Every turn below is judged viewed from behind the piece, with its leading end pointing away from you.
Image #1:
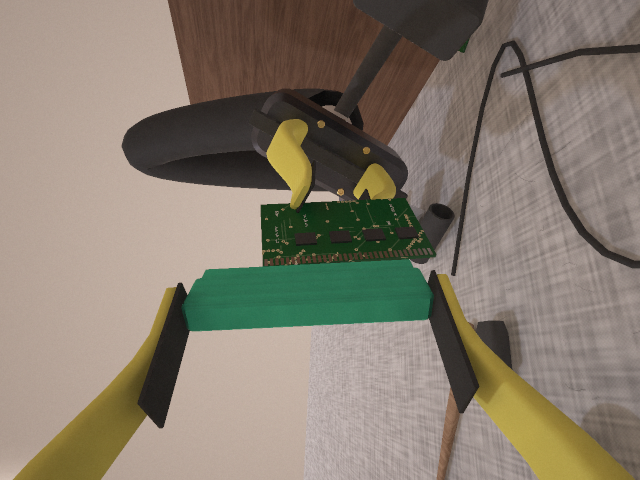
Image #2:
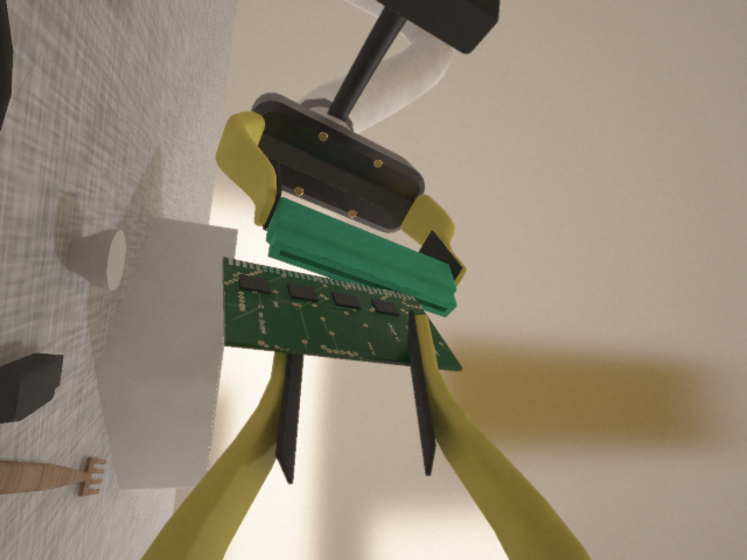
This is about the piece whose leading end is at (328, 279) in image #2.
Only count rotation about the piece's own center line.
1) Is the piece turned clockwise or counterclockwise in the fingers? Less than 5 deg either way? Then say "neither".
Clockwise
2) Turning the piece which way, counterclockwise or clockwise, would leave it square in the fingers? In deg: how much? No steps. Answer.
Counterclockwise, 26 deg
